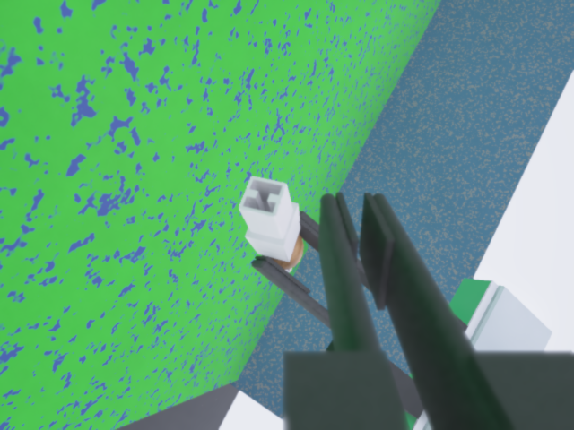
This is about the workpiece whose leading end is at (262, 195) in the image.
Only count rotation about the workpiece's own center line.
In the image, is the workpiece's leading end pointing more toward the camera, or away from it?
toward
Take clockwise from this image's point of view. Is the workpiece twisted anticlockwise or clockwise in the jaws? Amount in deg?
anticlockwise, 18°
